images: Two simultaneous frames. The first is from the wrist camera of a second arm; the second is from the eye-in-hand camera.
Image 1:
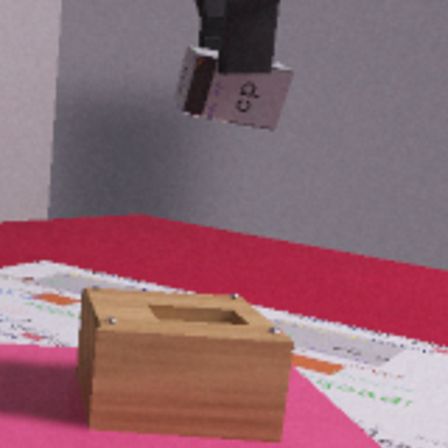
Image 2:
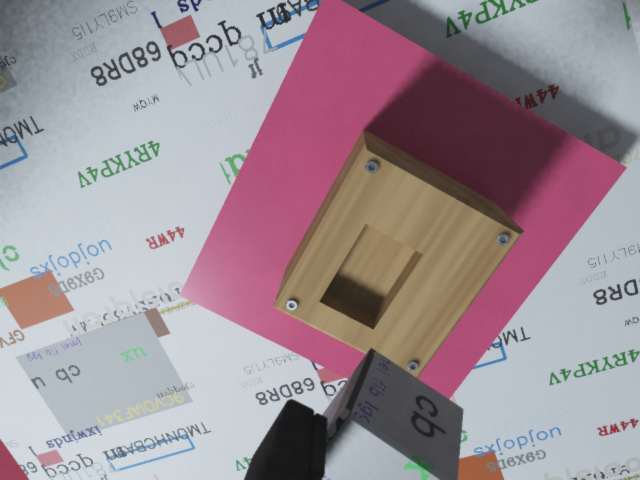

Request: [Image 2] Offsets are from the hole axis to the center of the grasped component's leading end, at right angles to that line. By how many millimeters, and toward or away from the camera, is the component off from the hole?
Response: 2 mm away from the camera.
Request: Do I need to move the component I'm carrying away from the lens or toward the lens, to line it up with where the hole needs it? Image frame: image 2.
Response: I need to move it toward the lens.
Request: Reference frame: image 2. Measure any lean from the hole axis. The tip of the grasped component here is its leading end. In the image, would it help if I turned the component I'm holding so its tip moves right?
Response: No
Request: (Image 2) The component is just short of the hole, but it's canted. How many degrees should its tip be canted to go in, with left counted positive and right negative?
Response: +14°
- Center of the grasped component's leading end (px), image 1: (222, 116)
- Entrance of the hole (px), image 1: (196, 314)
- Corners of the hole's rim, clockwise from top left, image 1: (146, 304), (233, 309), (250, 325), (157, 319)
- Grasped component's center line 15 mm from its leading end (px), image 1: (233, 75)
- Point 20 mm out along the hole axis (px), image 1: (201, 263)
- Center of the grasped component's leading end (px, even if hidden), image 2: (376, 426)
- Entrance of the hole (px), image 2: (369, 278)
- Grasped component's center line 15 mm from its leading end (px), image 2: (359, 477)
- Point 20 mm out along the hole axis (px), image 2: (371, 304)
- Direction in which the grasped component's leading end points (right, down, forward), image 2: [0.31, -0.32, 0.89]
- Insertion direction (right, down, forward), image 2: [0.06, -0.33, 0.94]
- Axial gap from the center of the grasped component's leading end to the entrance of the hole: 76 mm
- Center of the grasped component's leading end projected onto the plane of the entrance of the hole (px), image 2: (367, 282)
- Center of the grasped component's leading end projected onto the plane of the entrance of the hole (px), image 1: (201, 314)
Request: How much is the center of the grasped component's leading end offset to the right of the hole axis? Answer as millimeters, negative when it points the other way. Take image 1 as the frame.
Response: +2
